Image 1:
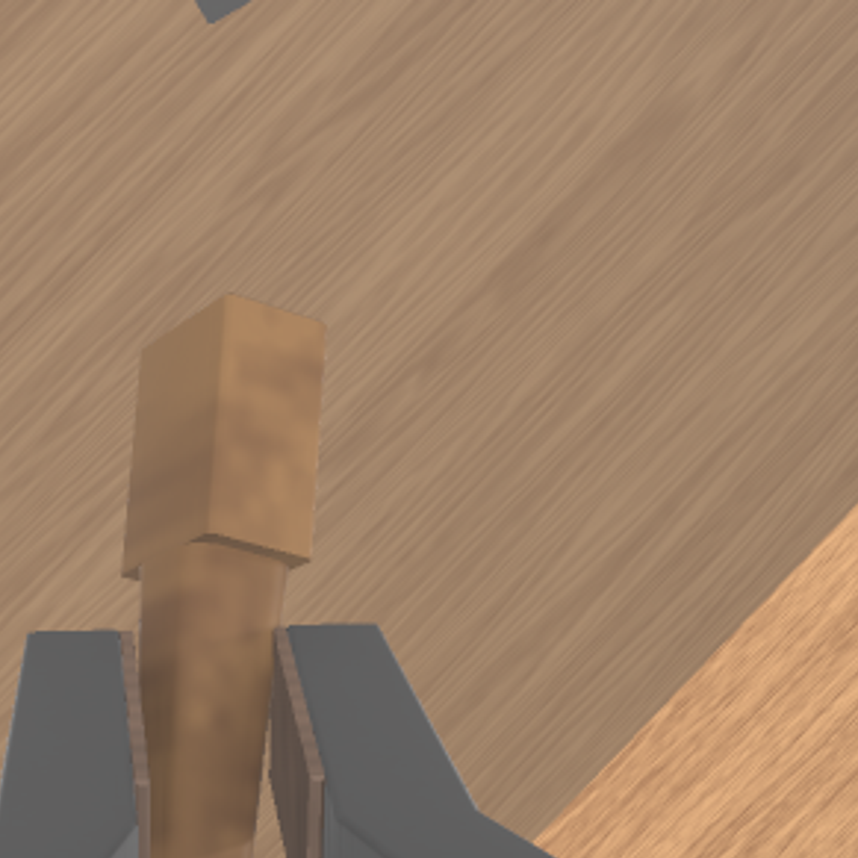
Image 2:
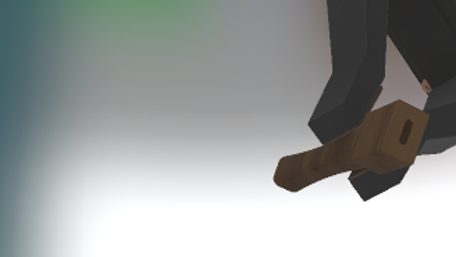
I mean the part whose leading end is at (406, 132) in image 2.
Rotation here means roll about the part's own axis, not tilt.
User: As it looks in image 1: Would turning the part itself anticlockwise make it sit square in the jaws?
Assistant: Yes

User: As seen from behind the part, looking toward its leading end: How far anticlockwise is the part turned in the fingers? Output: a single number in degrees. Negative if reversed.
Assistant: -28

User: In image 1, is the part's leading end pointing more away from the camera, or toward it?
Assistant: Away

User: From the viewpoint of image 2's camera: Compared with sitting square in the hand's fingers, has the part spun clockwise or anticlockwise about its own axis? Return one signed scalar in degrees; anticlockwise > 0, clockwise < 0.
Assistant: 28

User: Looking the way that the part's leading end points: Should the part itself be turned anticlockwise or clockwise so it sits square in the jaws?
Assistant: Anticlockwise
